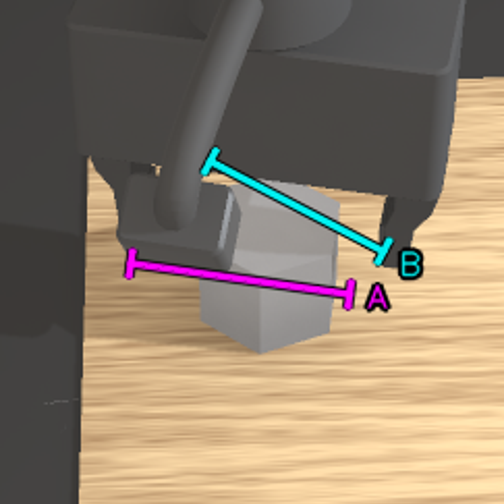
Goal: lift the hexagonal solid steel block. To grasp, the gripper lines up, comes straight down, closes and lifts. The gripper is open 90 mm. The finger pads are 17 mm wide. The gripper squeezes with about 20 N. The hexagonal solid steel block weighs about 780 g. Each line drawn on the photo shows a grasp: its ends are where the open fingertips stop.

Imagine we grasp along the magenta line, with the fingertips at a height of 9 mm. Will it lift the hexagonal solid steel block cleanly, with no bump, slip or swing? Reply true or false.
true
